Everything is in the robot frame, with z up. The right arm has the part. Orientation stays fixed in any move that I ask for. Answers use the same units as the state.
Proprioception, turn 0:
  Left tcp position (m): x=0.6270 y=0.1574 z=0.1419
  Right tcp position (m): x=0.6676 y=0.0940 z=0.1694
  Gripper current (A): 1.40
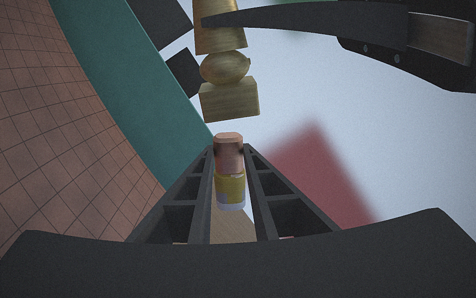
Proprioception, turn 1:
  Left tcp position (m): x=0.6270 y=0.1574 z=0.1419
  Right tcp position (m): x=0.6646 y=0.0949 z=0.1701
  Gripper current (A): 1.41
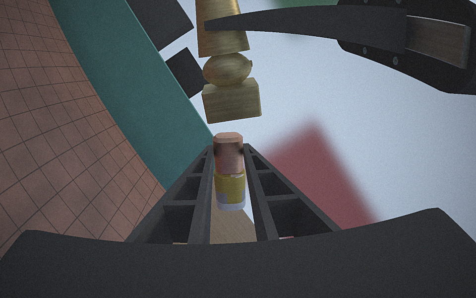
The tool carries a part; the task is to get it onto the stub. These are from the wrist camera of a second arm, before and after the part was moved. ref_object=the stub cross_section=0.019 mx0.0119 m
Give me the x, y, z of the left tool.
x=0.6270 y=0.1574 z=0.1419
